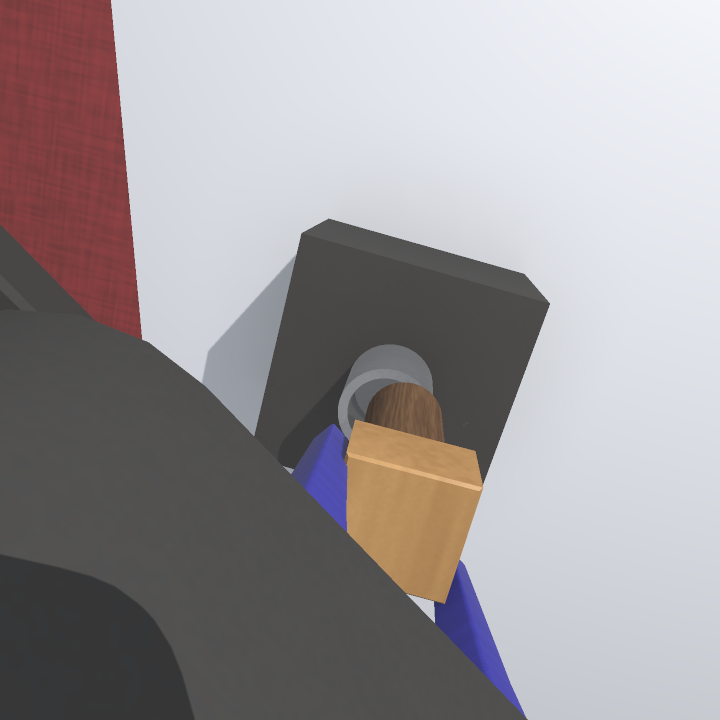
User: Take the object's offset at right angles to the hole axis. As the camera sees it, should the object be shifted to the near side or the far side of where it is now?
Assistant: the far side
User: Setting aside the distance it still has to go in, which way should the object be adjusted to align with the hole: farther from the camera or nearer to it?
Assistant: Farther
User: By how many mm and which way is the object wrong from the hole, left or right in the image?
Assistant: 4.5 mm right
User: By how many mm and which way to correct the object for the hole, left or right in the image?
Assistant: 4.5 mm left
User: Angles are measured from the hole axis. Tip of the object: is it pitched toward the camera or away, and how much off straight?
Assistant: Away, 2°
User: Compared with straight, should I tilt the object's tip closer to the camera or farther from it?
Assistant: Closer to the camera.
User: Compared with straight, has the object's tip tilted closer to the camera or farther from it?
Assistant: Farther from the camera.
